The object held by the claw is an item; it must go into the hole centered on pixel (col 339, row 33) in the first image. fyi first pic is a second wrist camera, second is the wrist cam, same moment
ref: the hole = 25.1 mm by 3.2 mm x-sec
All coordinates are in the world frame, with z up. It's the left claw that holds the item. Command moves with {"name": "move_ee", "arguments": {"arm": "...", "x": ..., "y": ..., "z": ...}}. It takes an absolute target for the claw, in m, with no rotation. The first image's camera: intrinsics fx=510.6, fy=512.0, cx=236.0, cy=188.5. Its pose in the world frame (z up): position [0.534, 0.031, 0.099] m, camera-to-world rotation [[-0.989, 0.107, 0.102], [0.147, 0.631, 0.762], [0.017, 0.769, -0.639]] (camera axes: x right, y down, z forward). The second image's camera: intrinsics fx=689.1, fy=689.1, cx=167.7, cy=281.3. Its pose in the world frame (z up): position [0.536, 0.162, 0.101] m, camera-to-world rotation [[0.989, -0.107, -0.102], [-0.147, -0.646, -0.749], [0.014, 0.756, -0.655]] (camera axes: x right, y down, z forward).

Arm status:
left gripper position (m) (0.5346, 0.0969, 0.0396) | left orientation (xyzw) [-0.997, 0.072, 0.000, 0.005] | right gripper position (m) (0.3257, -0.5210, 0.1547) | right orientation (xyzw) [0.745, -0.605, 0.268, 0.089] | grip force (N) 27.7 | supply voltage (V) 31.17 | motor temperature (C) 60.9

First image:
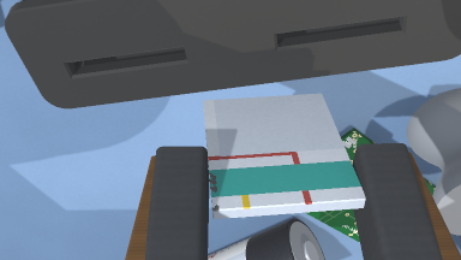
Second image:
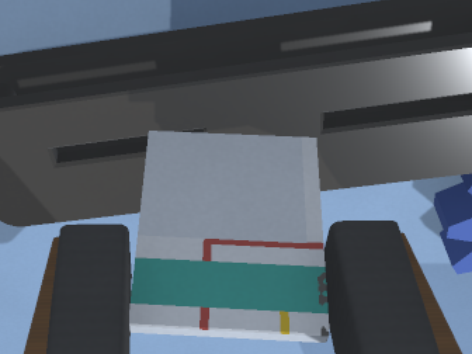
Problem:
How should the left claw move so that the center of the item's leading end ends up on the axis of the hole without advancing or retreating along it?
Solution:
{"name": "move_ee", "arguments": {"arm": "left", "x": 0.5178, "y": 0.0902, "z": 0.0396}}
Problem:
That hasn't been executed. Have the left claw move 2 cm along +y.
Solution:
{"name": "move_ee", "arguments": {"arm": "left", "x": 0.5346, "y": 0.1169, "z": 0.0396}}
